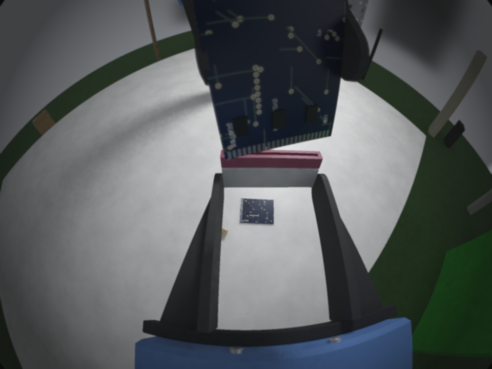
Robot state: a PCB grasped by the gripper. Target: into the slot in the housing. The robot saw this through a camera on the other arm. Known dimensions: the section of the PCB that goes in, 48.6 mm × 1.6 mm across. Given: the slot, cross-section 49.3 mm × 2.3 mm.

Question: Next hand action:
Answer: Tilt the PCB's rear end 5.6 degrees to the right, pivoting on its leading end. Twist it 14.9 degrees clockwise, as seen from its rear end. Shift the PCB 3.8 mm to the left and 11.7 mm further from the camera. Then guide it straight in.
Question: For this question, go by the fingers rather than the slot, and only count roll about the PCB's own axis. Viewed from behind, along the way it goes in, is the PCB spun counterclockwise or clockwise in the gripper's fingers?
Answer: counterclockwise
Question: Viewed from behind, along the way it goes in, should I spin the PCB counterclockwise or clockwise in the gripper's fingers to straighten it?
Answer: clockwise
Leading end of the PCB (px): (282, 145)
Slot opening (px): (272, 153)
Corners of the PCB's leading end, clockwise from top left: (225, 158), (328, 134), (330, 136), (226, 160)
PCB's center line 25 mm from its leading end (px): (283, 88)
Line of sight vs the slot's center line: 51.5 degrees
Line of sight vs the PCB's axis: 53.0 degrees
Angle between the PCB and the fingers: 52.9 degrees
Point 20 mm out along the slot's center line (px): (276, 119)
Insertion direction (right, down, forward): [0.00, 0.66, 0.75]
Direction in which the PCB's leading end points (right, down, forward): [0.10, 0.66, 0.75]
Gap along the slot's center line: 14.2 mm
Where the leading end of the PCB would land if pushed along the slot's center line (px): (278, 170)
